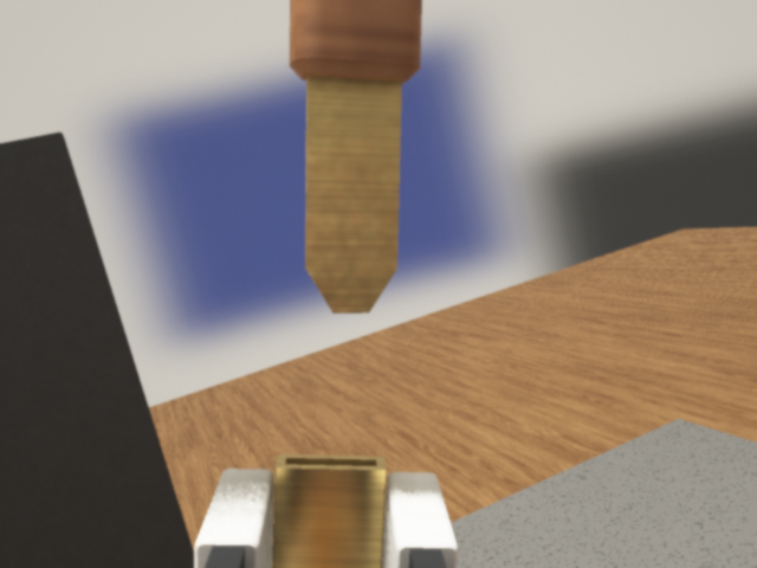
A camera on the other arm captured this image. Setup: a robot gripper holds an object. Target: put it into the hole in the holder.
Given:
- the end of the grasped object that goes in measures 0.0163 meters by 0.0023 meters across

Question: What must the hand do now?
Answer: Twist the object 9.8° clockwise, as seen from its tail end. Move the object 3 mm left and 5 mm away from the camera. Then push it straight in.

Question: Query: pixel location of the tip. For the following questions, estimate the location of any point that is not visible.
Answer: [350, 312]

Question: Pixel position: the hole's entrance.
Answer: [331, 462]

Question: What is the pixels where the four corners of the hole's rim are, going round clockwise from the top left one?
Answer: [286, 457], [376, 459], [377, 466], [284, 464]

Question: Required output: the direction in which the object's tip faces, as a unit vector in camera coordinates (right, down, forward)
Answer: [-0.02, 0.99, 0.13]

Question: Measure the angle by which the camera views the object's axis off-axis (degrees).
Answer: 80.0

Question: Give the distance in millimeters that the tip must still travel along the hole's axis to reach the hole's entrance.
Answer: 30 mm

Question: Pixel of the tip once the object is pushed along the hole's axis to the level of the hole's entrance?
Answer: [344, 472]
